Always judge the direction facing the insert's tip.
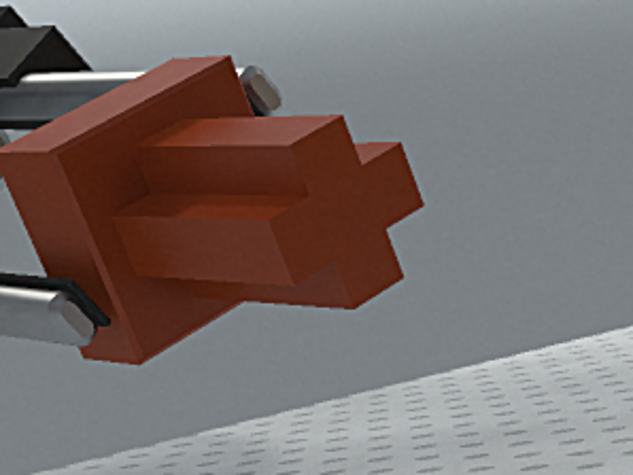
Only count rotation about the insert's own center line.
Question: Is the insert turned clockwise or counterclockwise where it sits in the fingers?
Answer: Clockwise
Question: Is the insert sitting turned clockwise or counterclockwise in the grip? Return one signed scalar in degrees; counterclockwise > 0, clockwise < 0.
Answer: -20.2
